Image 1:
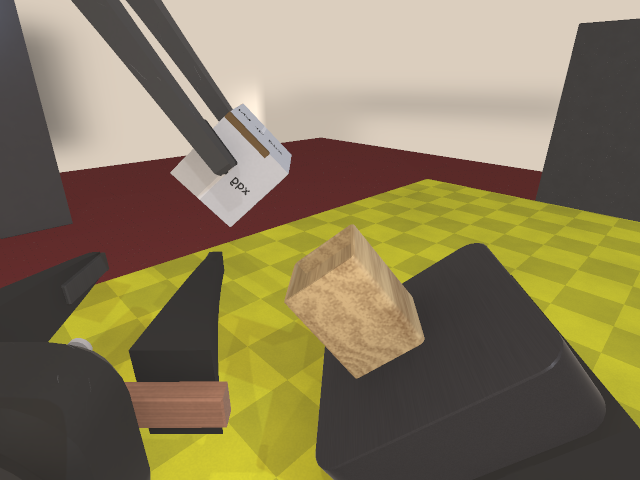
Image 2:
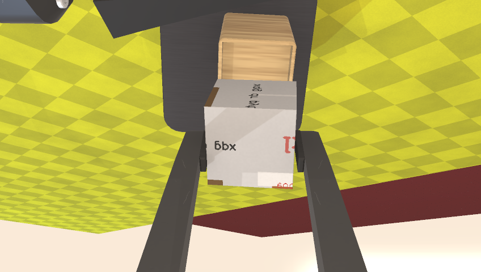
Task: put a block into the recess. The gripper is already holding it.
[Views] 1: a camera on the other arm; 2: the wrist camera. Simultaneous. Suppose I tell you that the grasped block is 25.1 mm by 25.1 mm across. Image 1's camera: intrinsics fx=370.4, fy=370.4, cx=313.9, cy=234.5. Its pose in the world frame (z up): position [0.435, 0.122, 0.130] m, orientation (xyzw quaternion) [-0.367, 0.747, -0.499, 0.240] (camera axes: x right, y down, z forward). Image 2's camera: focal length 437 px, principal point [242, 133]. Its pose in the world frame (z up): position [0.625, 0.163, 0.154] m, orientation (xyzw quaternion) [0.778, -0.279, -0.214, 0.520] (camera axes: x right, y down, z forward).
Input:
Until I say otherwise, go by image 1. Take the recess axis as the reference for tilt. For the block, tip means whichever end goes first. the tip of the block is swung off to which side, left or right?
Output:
right
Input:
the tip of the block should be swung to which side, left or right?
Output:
left
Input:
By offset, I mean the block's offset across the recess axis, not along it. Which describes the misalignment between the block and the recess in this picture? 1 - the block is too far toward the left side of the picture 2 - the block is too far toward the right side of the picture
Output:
2
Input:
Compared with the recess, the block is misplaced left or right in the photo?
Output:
Right
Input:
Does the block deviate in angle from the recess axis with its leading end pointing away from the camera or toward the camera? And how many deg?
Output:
away, 4.1 degrees
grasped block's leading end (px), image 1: [263, 189]
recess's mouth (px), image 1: [320, 260]
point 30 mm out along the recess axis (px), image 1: [264, 195]
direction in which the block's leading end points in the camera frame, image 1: [0.67, 0.67, 0.32]
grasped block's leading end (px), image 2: [256, 116]
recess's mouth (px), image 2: [255, 76]
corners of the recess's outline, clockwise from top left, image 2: [222, 41], [293, 45], [286, 109], [220, 105]
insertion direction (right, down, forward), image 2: [0.01, -0.49, 0.87]
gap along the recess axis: 32 mm
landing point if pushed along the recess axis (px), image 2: [255, 79]
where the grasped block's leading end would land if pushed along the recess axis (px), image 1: [323, 258]
